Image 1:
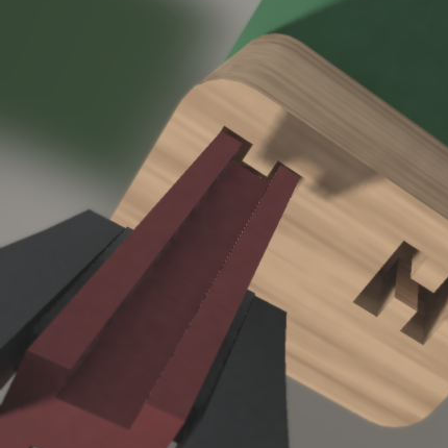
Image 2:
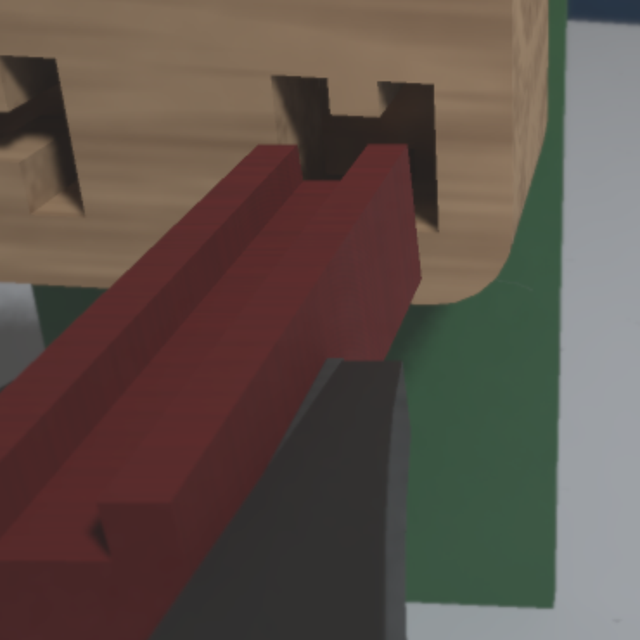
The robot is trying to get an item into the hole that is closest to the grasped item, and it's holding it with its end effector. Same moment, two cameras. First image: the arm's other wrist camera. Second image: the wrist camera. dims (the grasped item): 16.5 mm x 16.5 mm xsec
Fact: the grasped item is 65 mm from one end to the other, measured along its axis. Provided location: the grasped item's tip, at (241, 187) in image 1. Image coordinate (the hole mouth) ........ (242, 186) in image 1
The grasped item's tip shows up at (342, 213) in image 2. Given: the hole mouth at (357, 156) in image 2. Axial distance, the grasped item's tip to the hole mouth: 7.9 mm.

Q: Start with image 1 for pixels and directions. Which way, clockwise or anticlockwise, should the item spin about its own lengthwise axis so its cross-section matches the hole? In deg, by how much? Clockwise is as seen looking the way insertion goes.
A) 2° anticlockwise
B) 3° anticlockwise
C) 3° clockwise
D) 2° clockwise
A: C
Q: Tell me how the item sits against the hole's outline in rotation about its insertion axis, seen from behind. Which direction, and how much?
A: Counterclockwise, 3 degrees
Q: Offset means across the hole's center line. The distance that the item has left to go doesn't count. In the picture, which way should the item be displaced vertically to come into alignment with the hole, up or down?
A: Down
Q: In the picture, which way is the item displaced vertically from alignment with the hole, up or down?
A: Up
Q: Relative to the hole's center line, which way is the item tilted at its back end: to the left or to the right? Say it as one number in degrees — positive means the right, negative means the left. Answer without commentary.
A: 0
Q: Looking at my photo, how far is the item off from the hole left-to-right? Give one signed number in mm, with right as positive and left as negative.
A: +2 mm
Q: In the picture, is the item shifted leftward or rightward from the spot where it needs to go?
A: It's shifted rightward.
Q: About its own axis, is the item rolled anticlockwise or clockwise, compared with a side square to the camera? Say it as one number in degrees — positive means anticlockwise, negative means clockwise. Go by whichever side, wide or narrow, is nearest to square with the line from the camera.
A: 2
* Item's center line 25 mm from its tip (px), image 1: (200, 252)
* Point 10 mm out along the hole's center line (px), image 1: (228, 207)
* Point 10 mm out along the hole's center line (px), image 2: (335, 186)
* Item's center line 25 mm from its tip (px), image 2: (271, 314)
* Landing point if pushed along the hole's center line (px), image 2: (359, 188)
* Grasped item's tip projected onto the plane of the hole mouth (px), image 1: (252, 172)
